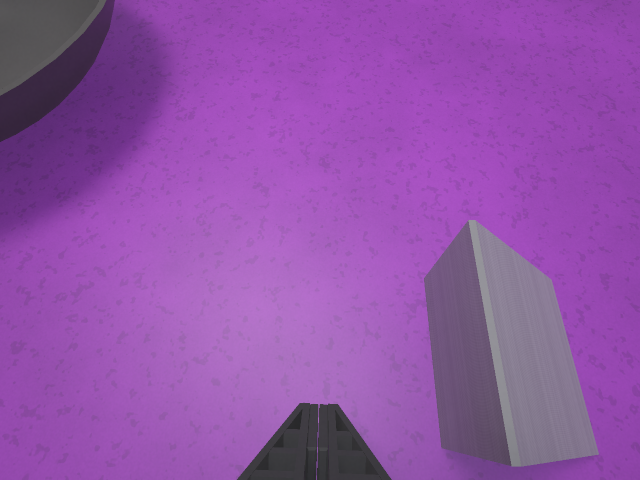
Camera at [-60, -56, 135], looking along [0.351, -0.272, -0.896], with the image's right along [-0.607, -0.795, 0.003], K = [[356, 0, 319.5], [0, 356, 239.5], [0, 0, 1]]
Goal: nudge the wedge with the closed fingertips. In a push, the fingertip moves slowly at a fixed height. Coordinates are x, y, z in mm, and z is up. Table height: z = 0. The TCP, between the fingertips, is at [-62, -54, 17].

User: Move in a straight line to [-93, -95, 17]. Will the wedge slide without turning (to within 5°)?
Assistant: No.

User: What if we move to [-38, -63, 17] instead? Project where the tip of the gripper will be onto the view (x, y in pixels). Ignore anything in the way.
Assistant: [295, 340]

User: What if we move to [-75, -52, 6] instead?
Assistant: [337, 467]

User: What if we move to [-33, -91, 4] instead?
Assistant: [349, 292]

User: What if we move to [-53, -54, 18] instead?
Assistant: [300, 401]

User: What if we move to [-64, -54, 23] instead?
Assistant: [323, 433]
